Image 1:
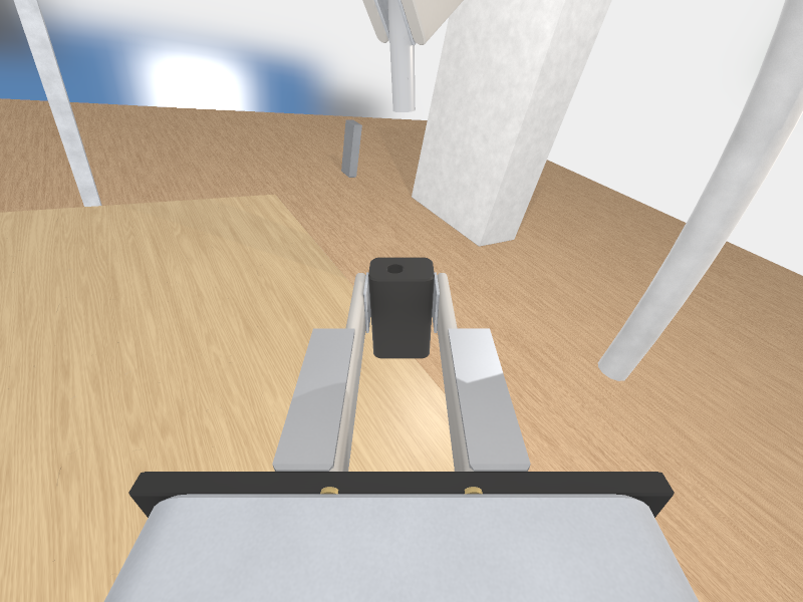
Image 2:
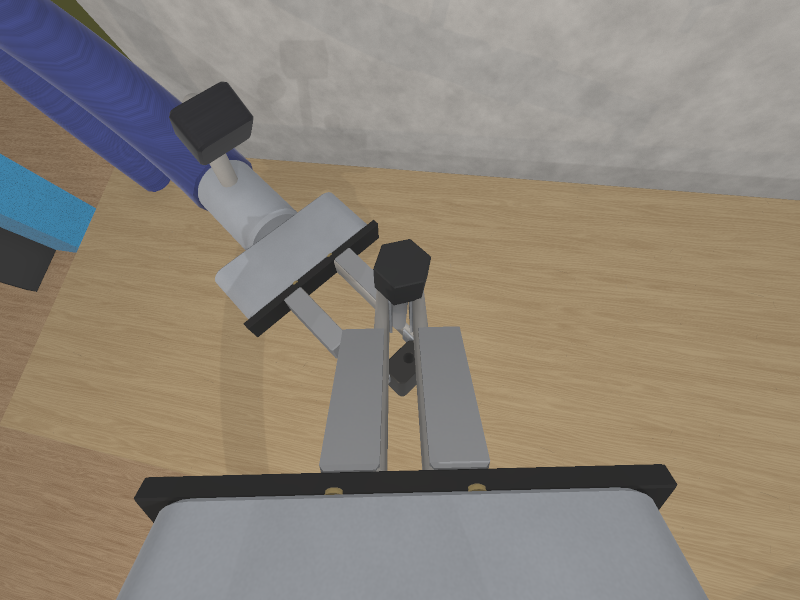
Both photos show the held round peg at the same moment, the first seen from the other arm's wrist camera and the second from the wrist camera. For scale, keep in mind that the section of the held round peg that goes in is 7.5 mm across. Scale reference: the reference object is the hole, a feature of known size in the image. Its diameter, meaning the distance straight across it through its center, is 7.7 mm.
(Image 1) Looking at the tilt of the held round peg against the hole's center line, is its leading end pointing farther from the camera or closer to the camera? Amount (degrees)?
1 degree closer
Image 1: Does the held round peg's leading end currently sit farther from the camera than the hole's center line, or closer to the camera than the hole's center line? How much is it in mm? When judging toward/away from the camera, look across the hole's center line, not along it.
4.8 mm closer
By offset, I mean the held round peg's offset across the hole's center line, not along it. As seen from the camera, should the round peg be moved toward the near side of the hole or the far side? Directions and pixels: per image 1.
far
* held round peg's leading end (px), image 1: [404, 110]
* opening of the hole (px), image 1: [395, 268]
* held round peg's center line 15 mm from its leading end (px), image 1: [402, 57]
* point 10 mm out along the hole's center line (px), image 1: [394, 249]
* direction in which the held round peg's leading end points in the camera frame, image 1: [0.04, 0.80, 0.59]
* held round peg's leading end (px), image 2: [398, 323]
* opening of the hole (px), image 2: [408, 357]
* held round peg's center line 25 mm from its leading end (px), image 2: [399, 303]
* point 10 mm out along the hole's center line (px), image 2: [408, 353]
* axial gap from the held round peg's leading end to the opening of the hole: 66.0 mm
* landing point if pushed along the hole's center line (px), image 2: [400, 356]
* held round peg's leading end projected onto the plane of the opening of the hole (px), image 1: [403, 274]
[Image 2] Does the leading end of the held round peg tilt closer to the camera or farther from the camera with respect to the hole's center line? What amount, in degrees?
1 degree closer
